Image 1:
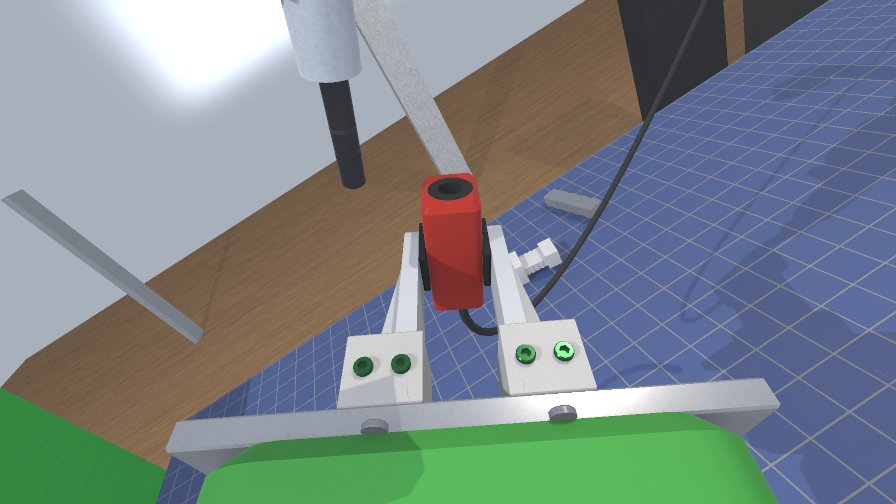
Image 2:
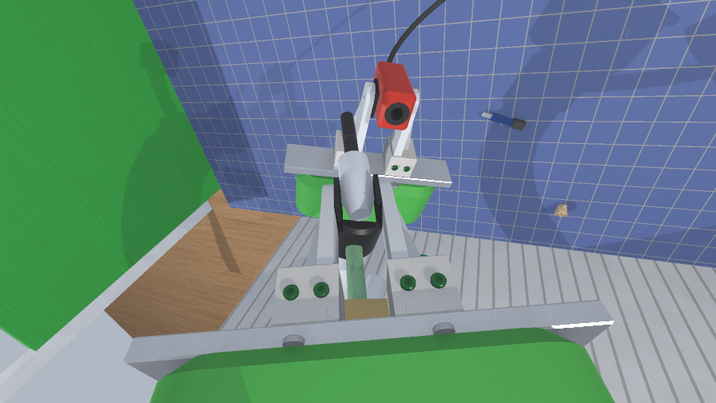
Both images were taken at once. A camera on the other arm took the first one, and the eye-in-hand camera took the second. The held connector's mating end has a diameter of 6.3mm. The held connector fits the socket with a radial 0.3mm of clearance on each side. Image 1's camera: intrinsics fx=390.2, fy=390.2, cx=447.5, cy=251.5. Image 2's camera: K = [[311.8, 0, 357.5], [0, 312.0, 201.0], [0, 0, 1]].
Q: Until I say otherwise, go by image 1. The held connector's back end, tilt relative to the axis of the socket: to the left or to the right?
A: Right
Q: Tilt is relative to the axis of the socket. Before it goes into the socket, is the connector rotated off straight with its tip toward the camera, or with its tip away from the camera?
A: It's rotated with its tip away from the camera.
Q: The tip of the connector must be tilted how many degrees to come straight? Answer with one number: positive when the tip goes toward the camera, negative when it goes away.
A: +9°
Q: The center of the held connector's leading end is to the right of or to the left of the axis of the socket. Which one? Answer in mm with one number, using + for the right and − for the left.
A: -25.5
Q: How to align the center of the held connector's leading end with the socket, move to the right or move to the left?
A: Right
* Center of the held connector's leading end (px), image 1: (354,184)
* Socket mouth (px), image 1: (450,188)
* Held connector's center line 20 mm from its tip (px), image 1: (340,114)
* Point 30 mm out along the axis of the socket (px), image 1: (440,73)
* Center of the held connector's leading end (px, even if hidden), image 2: (346,115)
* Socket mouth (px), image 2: (397,114)
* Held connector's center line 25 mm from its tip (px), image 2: (351,153)
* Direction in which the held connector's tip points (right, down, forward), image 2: [-0.11, -0.81, 0.58]
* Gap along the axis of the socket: 4.6 mm
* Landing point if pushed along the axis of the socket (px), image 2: (346,110)
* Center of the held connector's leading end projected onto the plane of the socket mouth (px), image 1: (358,199)
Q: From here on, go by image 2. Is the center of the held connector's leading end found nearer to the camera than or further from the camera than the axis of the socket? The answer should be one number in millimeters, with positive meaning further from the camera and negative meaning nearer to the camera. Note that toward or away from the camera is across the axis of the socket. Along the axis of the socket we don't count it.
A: -7.3
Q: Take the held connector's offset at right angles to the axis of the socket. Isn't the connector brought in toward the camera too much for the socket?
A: Yes
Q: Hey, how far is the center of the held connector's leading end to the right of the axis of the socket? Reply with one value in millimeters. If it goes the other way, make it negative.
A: -24.4
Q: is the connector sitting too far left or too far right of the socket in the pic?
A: too far left
